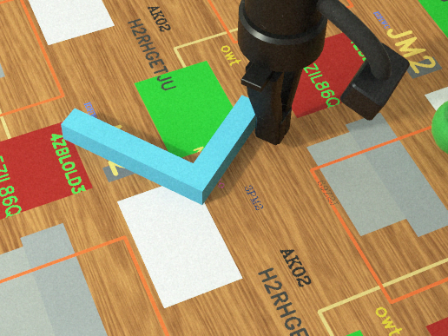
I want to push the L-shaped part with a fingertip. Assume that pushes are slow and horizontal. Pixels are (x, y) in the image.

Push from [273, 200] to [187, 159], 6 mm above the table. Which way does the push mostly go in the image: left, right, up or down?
left

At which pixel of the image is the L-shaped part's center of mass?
[172, 149]

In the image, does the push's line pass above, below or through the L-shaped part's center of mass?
Through it

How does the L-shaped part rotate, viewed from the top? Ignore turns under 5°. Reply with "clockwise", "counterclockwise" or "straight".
straight
